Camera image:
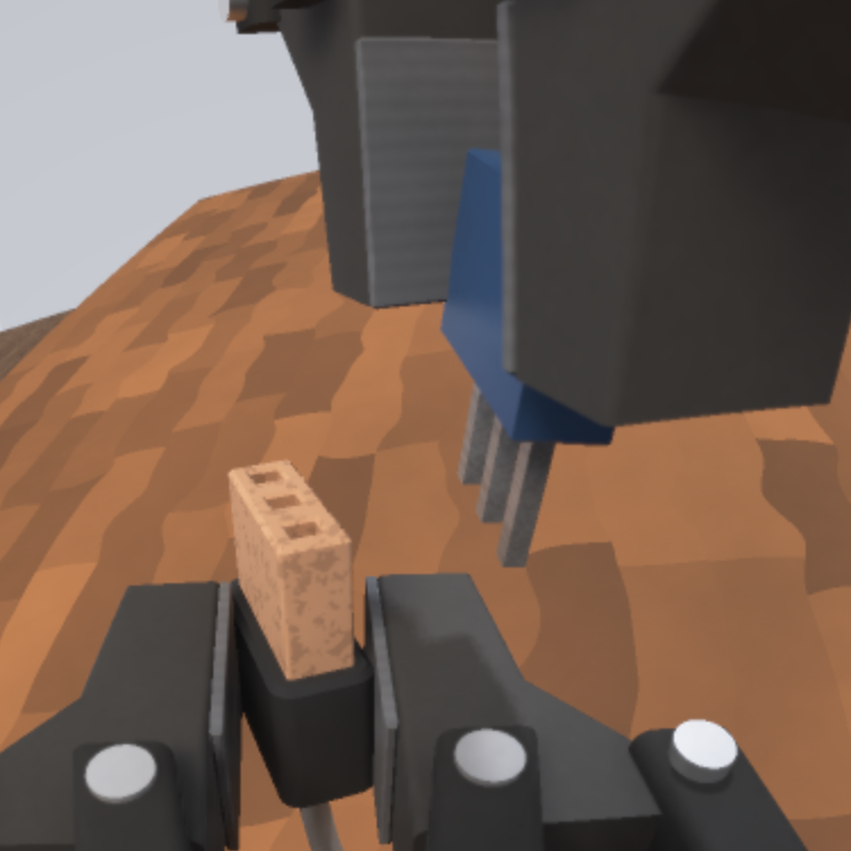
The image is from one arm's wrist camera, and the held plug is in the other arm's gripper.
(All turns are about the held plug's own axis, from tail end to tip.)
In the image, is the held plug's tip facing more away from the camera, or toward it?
away

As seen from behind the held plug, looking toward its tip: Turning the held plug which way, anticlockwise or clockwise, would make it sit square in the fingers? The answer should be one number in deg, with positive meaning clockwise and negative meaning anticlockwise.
-9.8
